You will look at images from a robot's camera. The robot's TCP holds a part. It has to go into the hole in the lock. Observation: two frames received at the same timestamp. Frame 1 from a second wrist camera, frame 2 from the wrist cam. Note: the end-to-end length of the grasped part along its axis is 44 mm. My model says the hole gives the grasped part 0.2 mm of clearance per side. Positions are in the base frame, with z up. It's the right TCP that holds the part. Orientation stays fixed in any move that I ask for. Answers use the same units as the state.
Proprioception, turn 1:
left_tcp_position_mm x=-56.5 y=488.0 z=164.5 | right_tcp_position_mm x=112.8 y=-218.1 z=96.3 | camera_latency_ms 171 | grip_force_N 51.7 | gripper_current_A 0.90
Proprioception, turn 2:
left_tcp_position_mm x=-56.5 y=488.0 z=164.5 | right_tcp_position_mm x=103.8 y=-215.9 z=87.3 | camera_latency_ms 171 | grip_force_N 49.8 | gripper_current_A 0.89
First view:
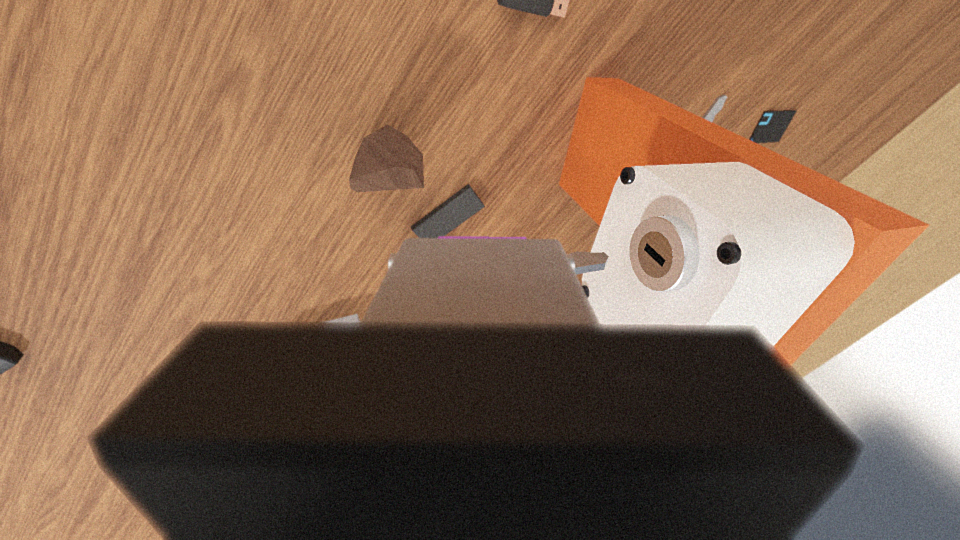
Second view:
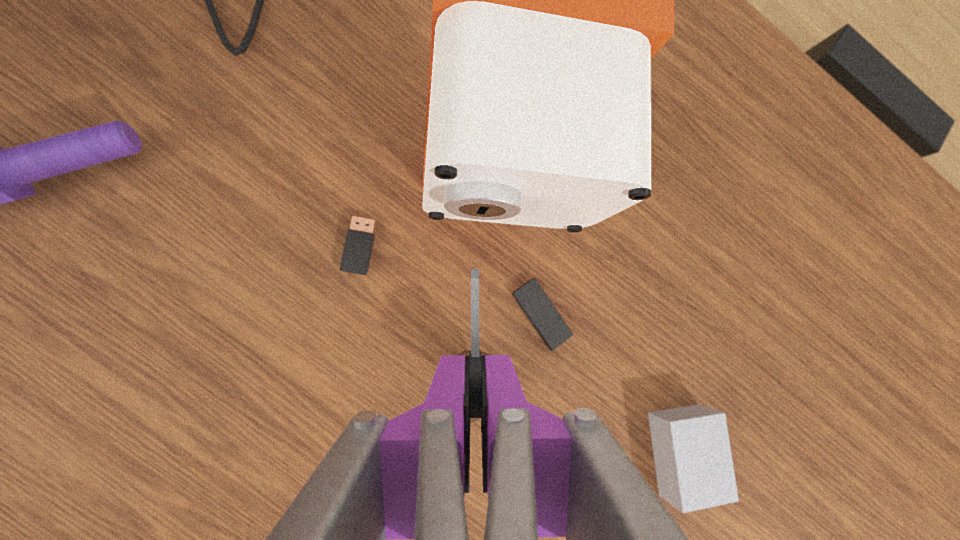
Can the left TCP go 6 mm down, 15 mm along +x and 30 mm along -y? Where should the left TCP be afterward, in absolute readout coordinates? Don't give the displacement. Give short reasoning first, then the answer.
Now at x=-56.5 y=488.0 z=164.5
Move by x=15.0 y=-30.0 z=-6.0
x: -56.5 + 15.0 = -41.5
y: 488.0 - 30.0 = 458.0
z: 164.5 - 6.0 = 158.5
Final answer: x=-41.5 y=458.0 z=158.5
